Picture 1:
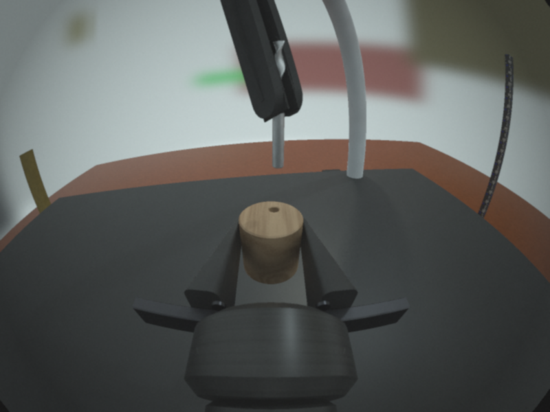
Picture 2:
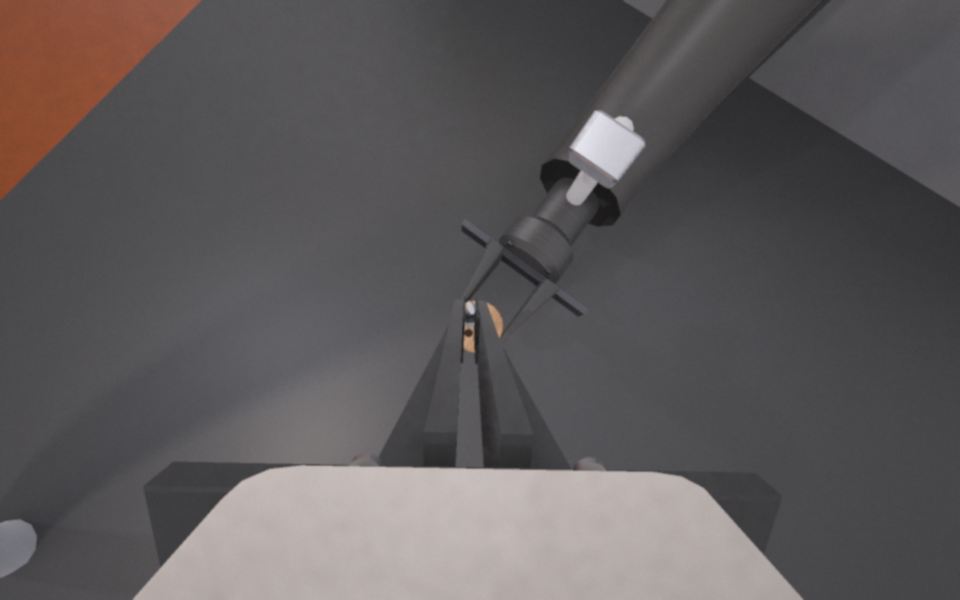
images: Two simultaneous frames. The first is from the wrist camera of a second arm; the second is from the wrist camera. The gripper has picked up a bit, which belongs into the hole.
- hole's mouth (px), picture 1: [274, 209]
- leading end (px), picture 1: [277, 166]
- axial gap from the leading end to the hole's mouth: 27.6 mm

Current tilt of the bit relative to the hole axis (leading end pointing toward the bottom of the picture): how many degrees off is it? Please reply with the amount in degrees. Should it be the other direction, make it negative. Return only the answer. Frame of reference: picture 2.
0
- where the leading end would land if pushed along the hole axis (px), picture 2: [469, 328]
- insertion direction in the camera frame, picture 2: [-0.04, 0.18, 0.98]
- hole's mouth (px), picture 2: [468, 332]
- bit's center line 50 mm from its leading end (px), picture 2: [470, 312]
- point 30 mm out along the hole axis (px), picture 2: [469, 328]
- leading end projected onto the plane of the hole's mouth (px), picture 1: [277, 211]

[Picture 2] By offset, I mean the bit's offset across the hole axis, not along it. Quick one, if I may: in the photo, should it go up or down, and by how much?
Down, 3.2 mm

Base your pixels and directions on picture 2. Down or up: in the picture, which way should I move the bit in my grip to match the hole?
down
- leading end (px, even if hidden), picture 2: [469, 324]

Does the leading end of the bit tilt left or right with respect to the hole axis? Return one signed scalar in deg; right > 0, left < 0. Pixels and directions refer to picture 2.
0
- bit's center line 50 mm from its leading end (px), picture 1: [278, 69]
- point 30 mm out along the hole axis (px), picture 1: [274, 160]
